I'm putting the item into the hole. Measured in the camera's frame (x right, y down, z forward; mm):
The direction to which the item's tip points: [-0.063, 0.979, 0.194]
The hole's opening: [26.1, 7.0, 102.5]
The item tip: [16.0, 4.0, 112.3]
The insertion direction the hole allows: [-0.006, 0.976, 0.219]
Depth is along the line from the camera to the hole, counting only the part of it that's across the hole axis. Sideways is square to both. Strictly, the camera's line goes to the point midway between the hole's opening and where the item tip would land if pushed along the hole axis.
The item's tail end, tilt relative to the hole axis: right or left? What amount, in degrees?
3° right
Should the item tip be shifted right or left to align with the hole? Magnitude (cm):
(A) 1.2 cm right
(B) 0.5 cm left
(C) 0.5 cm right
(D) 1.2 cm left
A
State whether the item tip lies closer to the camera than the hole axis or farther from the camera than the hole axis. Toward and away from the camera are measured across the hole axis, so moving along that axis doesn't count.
farther
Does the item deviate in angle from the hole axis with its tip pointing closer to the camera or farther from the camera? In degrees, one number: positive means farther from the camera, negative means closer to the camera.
-2
